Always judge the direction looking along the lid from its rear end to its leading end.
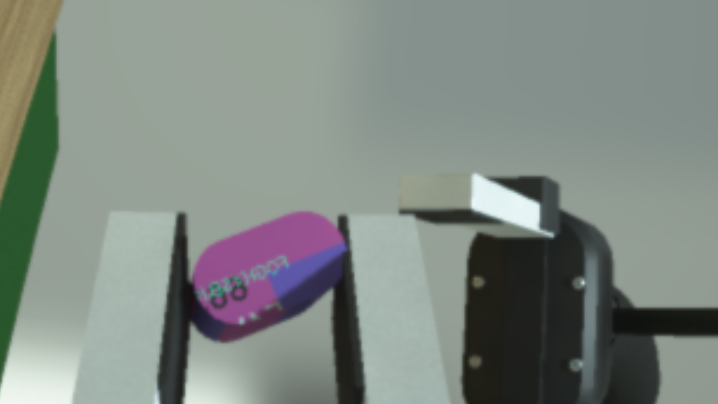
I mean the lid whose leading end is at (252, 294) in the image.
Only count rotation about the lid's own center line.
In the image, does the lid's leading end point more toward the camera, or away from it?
Away
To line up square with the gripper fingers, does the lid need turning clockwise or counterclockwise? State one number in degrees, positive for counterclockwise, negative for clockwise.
-23.6
